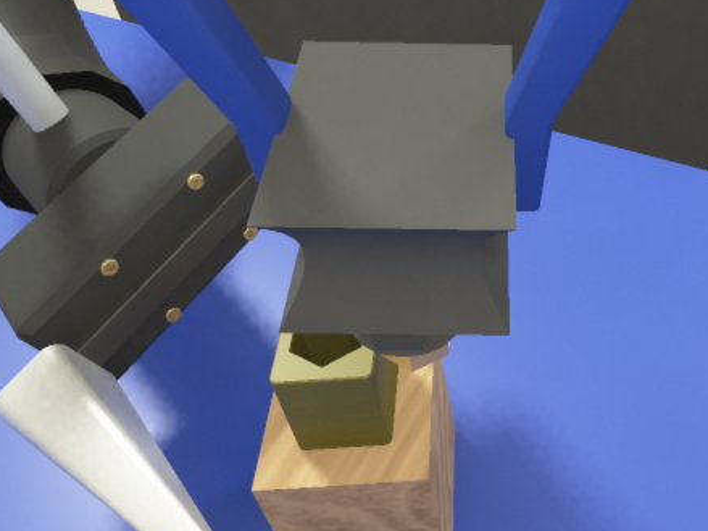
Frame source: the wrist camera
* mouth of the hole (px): (328, 331)
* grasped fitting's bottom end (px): (415, 337)
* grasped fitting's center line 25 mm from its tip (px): (409, 278)
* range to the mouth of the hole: 21.4 cm
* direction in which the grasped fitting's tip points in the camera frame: [-0.02, 0.74, 0.67]
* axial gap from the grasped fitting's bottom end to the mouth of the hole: 0.004 m
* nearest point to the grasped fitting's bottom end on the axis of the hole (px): (325, 322)
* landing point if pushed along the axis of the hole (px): (417, 347)
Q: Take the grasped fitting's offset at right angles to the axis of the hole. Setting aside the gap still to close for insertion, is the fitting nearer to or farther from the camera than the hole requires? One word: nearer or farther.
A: nearer
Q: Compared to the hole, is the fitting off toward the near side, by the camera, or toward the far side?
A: Toward the near side, 14 mm.
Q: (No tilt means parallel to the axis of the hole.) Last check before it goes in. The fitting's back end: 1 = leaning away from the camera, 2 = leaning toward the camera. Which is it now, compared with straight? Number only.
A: 2
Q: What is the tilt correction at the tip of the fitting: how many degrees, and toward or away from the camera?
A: 6° toward the camera
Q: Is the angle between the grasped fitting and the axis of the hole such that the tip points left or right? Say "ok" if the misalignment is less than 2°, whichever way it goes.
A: left
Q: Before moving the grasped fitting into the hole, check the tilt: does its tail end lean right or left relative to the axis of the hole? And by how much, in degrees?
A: 4° right
